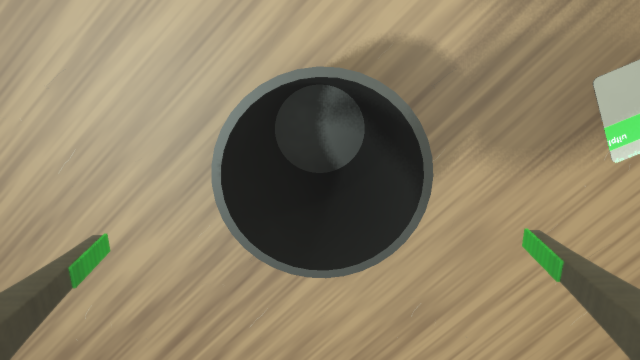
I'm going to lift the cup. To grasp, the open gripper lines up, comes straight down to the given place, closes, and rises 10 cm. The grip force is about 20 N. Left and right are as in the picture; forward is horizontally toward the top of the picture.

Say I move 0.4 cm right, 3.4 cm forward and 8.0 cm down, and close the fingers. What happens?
It slips out as the fingers close.

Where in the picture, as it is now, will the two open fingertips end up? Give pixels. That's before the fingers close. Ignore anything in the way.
[193, 78] and [459, 75]

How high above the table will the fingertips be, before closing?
7.0 cm

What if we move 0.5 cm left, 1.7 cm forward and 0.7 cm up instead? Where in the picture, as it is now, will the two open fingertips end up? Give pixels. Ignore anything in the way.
[61, 187] and [523, 182]

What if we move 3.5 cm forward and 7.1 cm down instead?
[175, 78] and [455, 75]

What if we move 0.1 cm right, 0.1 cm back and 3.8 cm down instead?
[160, 197] and [476, 193]
